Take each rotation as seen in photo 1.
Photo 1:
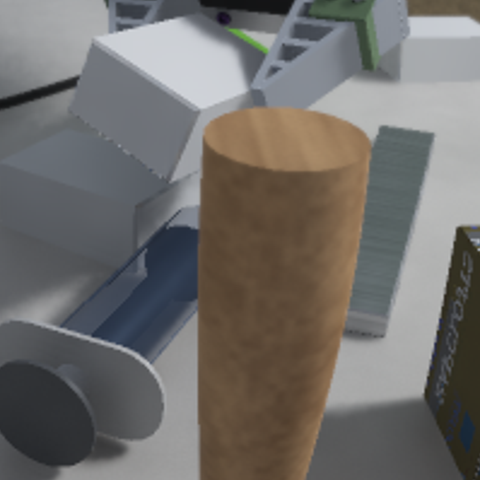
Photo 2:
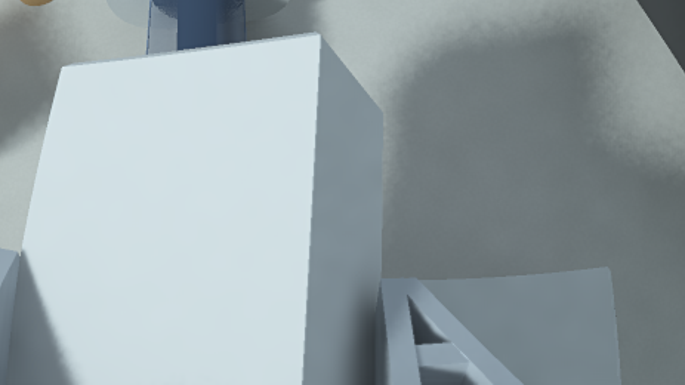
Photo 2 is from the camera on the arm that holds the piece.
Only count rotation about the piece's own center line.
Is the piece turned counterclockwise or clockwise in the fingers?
clockwise

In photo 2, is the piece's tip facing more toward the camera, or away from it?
away

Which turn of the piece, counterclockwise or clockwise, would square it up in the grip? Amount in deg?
counterclockwise, 23°

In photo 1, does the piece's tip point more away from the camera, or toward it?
toward
